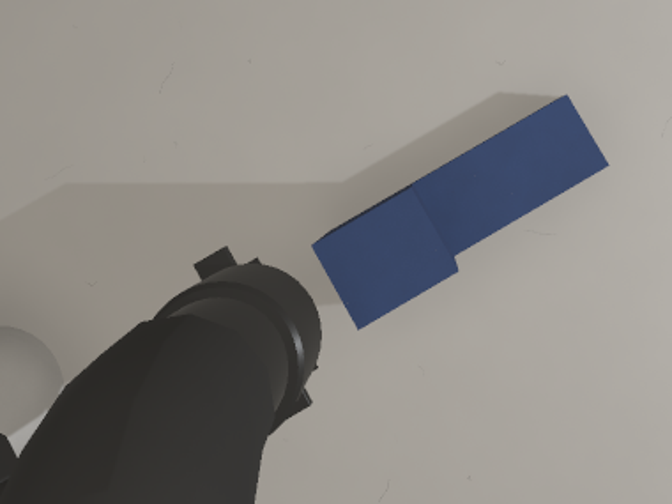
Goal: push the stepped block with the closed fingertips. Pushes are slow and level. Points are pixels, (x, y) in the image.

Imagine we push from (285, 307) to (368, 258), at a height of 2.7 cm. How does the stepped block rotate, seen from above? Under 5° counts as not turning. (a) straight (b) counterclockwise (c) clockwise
a
